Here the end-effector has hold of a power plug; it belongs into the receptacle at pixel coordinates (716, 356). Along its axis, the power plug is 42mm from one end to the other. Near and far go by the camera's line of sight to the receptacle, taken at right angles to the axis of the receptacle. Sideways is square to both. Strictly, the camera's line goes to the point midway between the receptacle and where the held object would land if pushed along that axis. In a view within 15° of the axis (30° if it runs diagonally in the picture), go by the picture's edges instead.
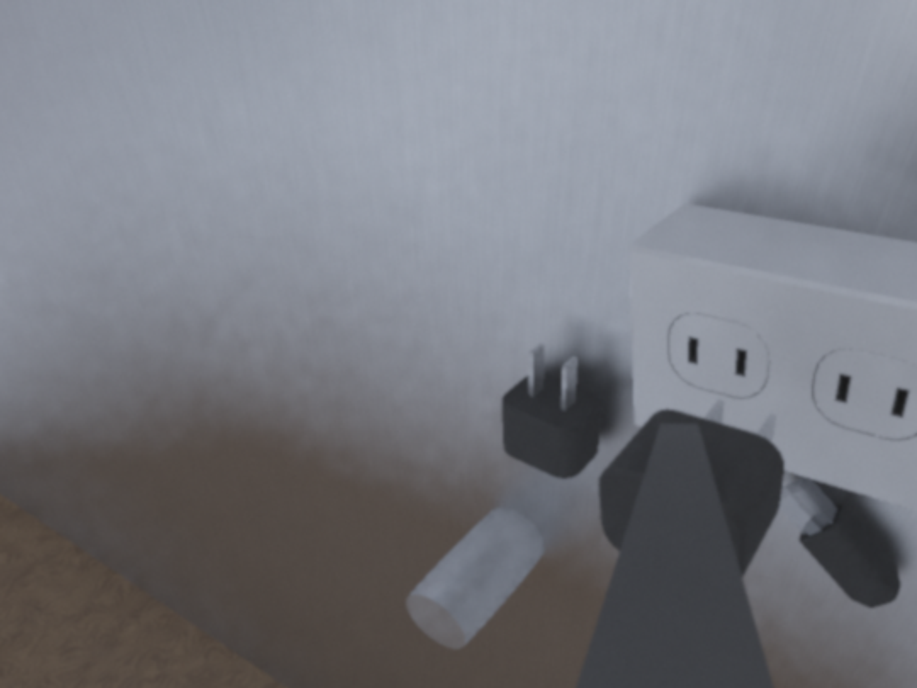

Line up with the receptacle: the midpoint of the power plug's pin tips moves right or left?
Left
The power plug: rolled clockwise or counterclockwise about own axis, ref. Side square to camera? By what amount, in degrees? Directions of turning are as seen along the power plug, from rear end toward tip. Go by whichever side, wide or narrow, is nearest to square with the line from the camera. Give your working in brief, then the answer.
Across its tip, its midline runs from (718, 409) to (775, 425)
Square to the camera, that would run from (721, 400) to (771, 434)
So it's rolled about 24° counterclockwise
So: 24° counterclockwise
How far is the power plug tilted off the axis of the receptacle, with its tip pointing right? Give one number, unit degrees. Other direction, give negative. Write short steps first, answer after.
Tip at (746, 417)
10 mm back along its center line: (729, 441)
If it were straight, that would be at (729, 441)
The difference has a component of 0.0 px left
At about 4.52 px/mm, that's 0.0 / 4.52 = 0.0 mm
Its rear end leans asin(0.0 / 10) = 0° that way
So: 0
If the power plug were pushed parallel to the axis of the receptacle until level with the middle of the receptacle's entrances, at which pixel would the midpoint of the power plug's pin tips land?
(763, 392)
